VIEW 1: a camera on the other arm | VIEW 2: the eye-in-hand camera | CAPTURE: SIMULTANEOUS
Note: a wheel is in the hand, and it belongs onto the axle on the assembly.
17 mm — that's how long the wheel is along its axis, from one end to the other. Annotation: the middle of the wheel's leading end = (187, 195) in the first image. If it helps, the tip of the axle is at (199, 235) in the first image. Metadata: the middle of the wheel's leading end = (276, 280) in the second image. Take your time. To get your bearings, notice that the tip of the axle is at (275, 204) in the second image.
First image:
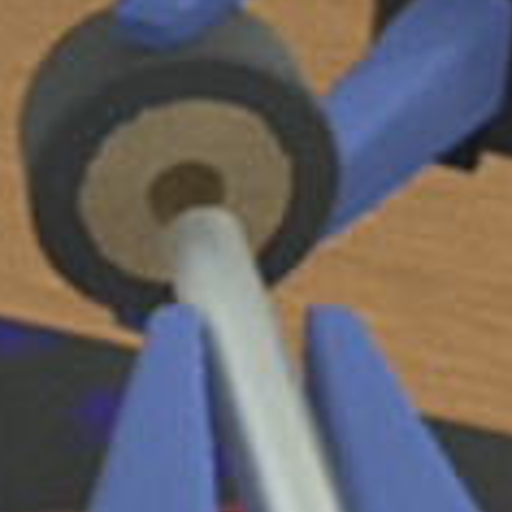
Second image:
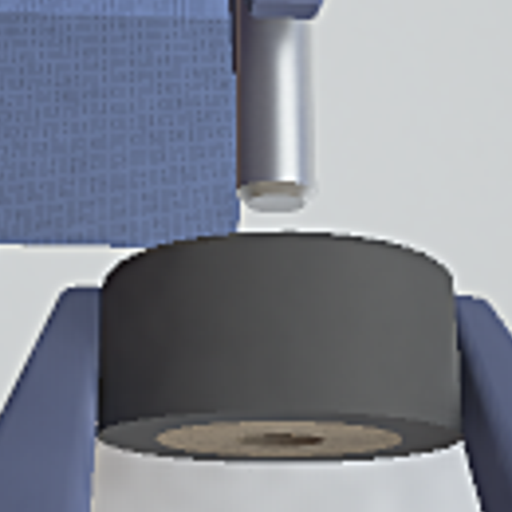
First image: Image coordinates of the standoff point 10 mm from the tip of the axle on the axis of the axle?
(183, 188)
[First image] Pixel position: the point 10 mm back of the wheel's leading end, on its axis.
(172, 152)
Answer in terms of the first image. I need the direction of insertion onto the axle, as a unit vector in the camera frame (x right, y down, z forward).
[0.13, 0.49, -0.86]
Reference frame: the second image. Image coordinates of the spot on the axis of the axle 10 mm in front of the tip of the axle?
(276, 295)
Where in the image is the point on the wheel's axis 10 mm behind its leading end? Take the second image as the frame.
(277, 375)
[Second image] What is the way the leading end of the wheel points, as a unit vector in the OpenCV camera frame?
[0.01, -0.93, 0.36]
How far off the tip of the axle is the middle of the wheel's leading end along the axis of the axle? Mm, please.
8.4 mm
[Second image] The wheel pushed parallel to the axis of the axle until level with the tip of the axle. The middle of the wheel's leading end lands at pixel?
(276, 203)
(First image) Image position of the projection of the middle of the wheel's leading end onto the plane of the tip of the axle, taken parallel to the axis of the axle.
(201, 235)
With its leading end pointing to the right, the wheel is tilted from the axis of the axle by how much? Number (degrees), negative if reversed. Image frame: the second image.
0
